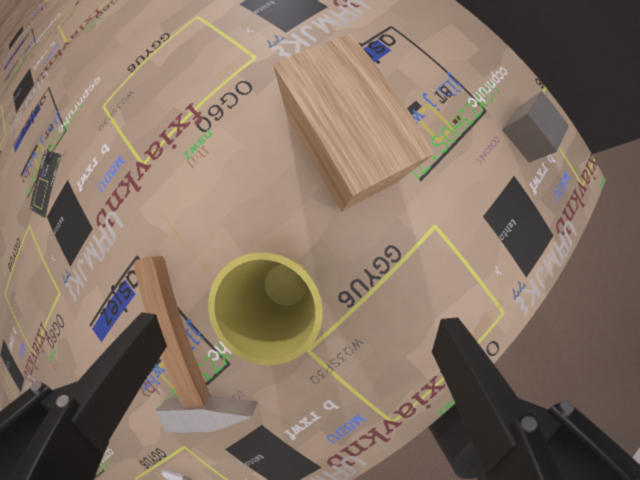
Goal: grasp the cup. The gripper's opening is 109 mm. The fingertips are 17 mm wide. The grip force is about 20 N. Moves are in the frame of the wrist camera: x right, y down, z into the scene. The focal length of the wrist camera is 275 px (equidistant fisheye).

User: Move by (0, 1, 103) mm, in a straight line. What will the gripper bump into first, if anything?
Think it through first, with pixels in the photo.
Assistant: Path of the gripper's tip: (292, 342) to (306, 292)
Height above the table: 134 mm to 31 mm
Nothing is in the way.
Answer: Nothing

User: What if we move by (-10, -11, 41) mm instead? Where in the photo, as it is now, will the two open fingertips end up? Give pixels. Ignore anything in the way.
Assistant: (182, 287) and (387, 290)

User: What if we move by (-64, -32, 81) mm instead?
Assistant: (146, 247) and (289, 248)

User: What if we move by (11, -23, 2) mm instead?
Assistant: (182, 275) and (461, 275)

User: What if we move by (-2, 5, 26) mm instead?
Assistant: (186, 325) and (410, 328)

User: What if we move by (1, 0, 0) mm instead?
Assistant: (164, 331) and (438, 336)

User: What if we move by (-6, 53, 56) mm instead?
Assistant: (210, 380) and (382, 385)

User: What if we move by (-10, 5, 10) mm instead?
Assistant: (157, 331) and (403, 340)

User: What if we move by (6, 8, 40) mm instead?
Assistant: (211, 323) and (415, 325)
